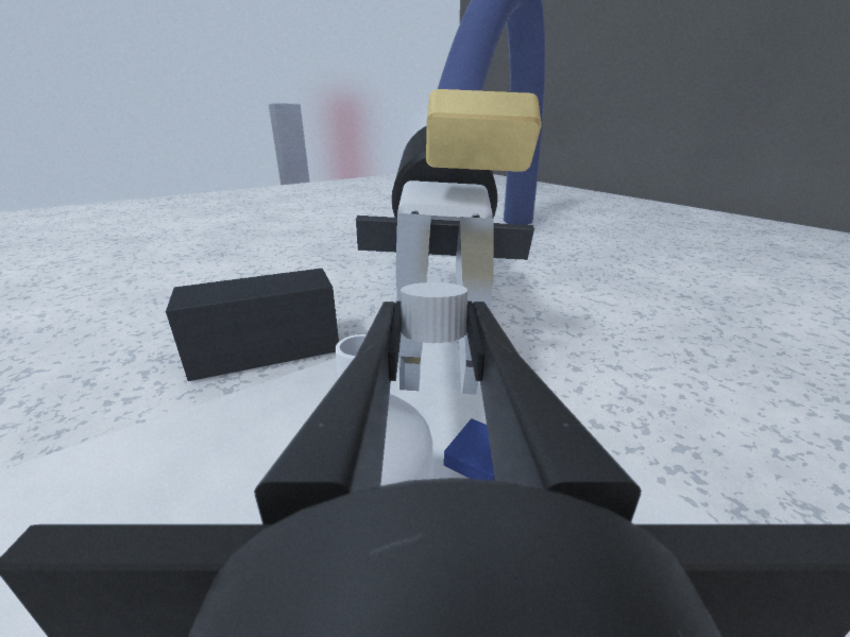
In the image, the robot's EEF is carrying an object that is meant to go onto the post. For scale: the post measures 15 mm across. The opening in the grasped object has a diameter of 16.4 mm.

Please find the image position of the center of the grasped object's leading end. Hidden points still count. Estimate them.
(434, 331)

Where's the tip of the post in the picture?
(358, 345)

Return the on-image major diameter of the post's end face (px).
47

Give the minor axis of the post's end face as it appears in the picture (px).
23

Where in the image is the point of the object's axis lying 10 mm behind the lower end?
(434, 301)

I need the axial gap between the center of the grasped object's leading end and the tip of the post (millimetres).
6

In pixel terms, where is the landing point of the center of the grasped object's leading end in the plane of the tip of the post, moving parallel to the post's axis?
(433, 347)

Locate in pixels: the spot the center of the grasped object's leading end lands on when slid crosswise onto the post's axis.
(357, 330)

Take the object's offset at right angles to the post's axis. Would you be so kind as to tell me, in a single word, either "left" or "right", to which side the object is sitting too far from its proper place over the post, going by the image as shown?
right

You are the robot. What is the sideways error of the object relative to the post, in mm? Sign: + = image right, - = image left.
+24 mm

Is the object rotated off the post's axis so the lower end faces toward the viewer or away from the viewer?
toward

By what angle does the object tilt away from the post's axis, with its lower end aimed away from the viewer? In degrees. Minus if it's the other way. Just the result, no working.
-10.0

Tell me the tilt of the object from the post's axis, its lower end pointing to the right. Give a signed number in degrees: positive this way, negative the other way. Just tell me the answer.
-0.8

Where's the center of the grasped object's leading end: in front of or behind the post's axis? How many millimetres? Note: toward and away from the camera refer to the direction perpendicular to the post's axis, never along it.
3 mm in front

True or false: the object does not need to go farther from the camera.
False
